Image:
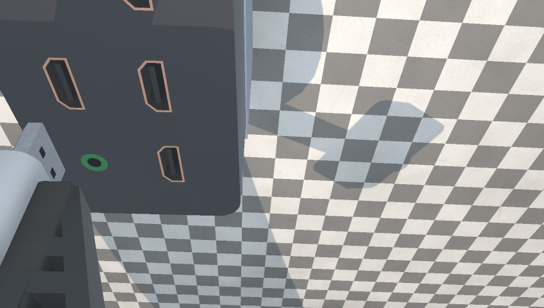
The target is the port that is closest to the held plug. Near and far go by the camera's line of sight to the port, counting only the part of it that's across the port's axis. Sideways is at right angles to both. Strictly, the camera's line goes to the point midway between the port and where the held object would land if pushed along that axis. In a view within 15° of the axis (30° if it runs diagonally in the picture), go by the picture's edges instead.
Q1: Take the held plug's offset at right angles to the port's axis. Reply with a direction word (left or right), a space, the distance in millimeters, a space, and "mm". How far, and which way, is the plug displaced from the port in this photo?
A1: right 2 mm
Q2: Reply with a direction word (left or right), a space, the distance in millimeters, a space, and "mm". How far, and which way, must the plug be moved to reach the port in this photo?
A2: left 2 mm
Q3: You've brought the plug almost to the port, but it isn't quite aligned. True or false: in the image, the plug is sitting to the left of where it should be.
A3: False
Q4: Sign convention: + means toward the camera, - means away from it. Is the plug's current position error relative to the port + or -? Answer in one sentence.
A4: The error is +.
